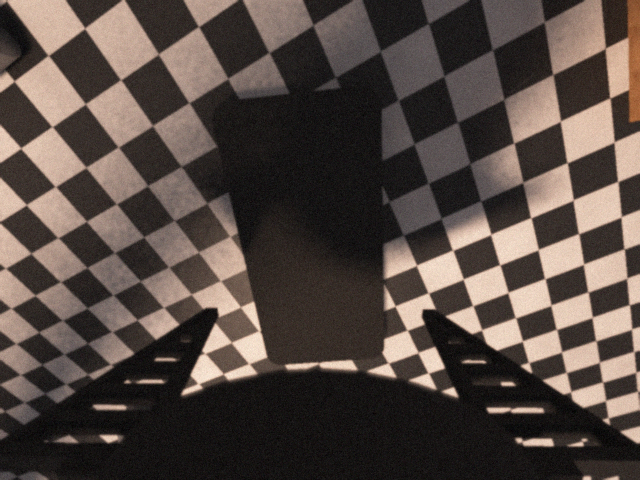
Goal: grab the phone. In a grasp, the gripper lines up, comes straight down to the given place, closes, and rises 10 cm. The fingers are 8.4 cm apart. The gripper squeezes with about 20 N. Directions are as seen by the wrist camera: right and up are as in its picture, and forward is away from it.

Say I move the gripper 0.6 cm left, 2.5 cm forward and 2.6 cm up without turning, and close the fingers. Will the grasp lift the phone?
Yes.

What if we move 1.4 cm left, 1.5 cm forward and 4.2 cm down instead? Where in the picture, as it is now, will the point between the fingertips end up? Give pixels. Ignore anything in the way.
[290, 394]

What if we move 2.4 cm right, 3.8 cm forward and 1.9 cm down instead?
[363, 330]

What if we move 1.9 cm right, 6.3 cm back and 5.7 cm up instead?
[417, 101]

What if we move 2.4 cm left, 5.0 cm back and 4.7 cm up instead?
[220, 167]

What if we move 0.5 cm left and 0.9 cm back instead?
[306, 318]

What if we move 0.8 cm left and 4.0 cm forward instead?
[305, 294]
